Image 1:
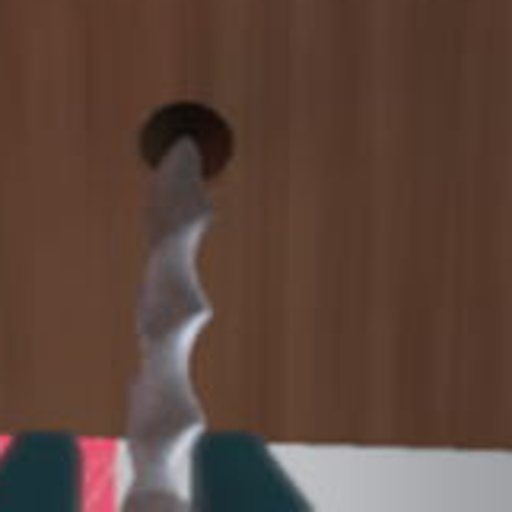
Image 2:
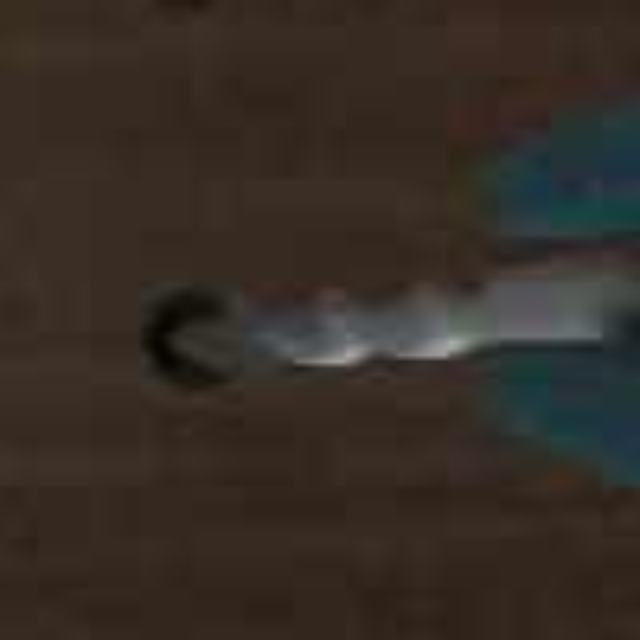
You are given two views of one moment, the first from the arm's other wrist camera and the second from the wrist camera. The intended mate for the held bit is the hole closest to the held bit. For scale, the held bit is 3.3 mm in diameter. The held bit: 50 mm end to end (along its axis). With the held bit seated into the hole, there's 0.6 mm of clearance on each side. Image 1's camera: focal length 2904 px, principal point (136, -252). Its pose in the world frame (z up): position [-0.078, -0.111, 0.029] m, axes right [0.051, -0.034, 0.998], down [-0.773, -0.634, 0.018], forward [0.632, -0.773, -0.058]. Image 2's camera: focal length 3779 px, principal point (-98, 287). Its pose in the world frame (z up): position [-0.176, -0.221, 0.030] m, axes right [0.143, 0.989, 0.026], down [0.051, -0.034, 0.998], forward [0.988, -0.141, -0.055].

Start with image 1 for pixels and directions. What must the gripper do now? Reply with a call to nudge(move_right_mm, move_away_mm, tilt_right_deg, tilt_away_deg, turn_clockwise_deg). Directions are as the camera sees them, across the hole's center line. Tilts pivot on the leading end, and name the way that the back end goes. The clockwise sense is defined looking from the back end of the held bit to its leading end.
nudge(0.0, -0.3, 0, 0, 0)
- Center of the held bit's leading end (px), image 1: (185, 167)
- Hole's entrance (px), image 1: (186, 146)
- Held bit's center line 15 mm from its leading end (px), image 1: (171, 341)
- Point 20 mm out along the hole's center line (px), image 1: (165, 381)
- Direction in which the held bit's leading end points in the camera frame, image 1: [0.05, -0.37, 0.93]
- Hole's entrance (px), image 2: (195, 340)
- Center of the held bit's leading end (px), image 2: (203, 339)
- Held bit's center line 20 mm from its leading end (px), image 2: (417, 318)
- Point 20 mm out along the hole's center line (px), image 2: (406, 317)
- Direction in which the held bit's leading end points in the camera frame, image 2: [-0.36, 0.05, 0.93]
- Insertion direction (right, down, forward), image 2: [-0.36, 0.06, 0.93]
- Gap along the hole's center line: 1 mm
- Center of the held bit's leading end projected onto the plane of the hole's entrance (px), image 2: (189, 340)
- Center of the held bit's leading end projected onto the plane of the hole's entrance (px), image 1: (186, 152)
